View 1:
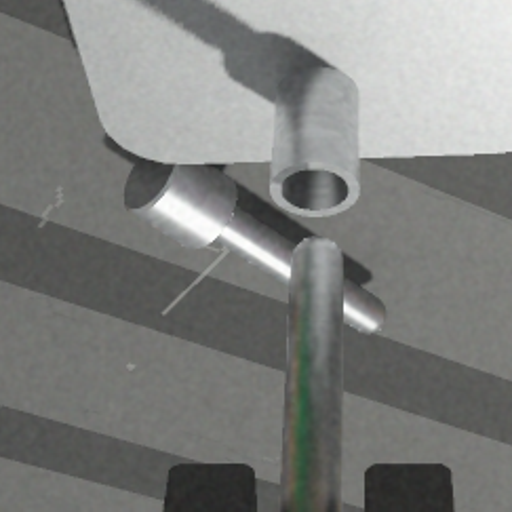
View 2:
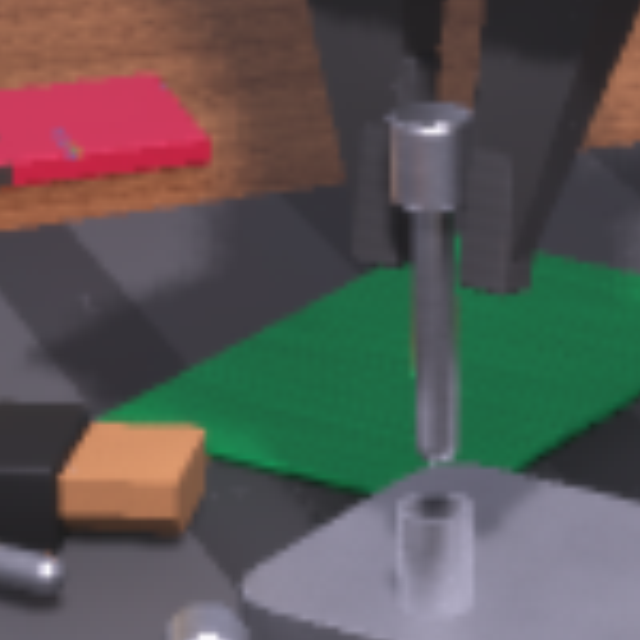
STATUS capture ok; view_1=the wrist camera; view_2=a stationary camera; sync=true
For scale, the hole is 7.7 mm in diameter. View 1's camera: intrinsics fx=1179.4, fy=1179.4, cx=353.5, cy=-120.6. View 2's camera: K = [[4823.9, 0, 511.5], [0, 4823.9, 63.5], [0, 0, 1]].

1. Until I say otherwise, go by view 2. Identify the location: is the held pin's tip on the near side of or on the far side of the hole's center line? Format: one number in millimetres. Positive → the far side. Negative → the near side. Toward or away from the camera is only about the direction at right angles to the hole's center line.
0

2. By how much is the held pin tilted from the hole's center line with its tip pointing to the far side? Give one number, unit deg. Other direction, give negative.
0
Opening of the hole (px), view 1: [314, 190]
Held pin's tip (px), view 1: [317, 240]
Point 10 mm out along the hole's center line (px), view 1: [312, 268]
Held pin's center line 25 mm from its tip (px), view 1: [311, 475]
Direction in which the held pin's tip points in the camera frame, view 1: [0.00, -0.64, 0.77]
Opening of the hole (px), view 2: [434, 507]
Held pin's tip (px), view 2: [437, 462]
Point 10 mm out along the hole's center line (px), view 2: [433, 438]
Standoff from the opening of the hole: 7 mm
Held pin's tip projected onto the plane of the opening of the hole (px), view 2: [438, 507]
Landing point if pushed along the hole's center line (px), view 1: [319, 189]

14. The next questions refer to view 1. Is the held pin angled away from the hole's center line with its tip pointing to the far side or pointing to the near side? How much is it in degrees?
0°
